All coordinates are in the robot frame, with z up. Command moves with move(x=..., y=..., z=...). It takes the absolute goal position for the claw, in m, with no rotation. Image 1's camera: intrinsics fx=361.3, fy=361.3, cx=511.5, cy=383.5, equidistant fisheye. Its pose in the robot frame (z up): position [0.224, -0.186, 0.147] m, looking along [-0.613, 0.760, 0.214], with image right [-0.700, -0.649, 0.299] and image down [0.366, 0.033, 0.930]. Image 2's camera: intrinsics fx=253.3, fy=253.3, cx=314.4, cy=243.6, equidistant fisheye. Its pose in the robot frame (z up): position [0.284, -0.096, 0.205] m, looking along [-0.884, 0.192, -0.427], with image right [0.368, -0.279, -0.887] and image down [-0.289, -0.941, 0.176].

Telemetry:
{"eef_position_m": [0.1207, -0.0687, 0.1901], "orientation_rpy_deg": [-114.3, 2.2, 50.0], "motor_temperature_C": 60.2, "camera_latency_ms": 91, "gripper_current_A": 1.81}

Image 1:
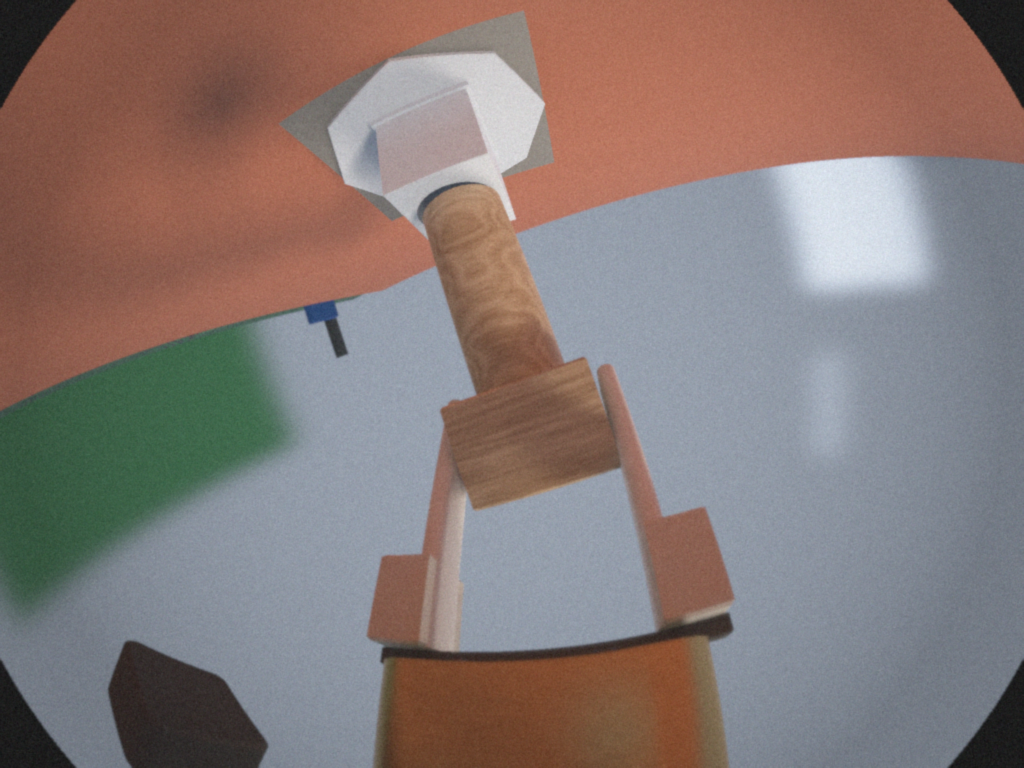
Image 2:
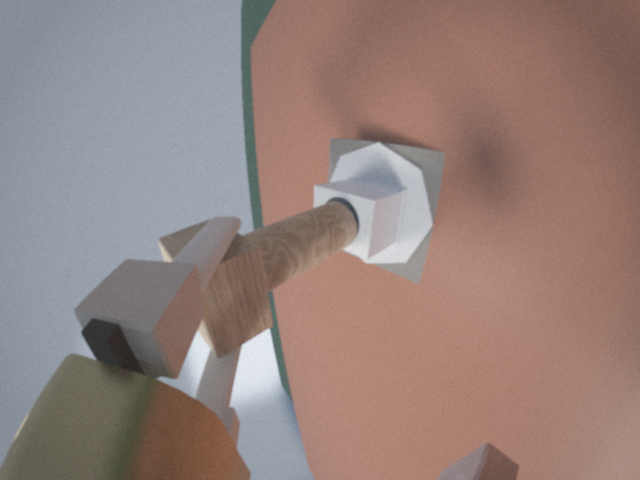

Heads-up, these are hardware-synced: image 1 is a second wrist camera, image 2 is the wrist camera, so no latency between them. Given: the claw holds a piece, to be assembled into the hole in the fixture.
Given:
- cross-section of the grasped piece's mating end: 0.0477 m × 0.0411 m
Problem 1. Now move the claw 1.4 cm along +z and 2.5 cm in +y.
move(x=0.1207, y=-0.0437, z=0.2041)
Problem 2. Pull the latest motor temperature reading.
60.2 C
